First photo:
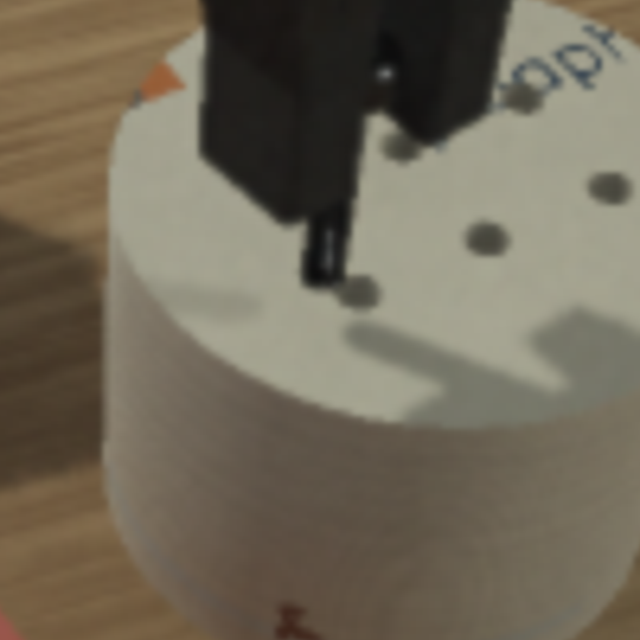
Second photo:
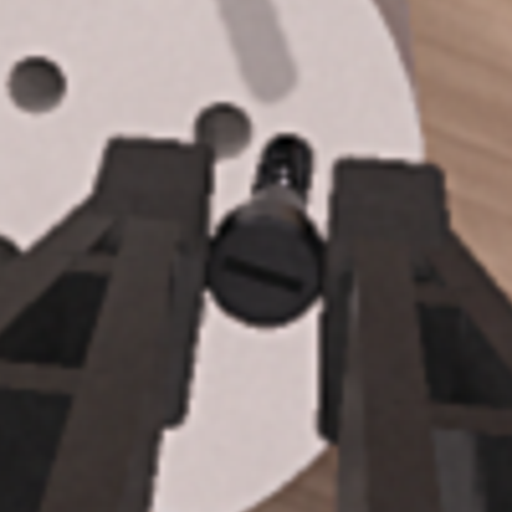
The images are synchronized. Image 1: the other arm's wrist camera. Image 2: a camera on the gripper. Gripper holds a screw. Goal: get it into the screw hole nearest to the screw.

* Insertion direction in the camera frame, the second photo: [0.09, -0.22, 0.97]
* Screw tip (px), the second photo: [288, 157]
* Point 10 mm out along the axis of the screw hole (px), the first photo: [373, 203]
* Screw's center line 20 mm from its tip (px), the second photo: [265, 262]
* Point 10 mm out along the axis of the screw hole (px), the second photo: [216, 172]
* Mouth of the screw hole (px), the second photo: [222, 131]
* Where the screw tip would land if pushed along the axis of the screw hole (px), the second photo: [289, 140]
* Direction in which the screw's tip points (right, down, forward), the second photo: [0.14, -0.26, 0.96]
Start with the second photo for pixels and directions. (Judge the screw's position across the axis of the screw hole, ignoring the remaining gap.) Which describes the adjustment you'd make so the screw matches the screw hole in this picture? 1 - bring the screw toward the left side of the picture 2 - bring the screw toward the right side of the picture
1
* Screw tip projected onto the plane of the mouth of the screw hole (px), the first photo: [316, 315]
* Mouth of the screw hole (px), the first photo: [358, 292]
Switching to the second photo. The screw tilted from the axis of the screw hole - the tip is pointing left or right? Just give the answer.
Right
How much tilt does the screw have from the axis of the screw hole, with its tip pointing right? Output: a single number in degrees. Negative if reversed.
3
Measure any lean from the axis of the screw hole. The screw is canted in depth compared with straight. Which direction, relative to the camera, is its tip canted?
Toward the camera
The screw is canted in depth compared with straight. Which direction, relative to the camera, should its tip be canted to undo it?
Away from the camera
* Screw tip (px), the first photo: [321, 278]
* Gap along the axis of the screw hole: 4.3 mm
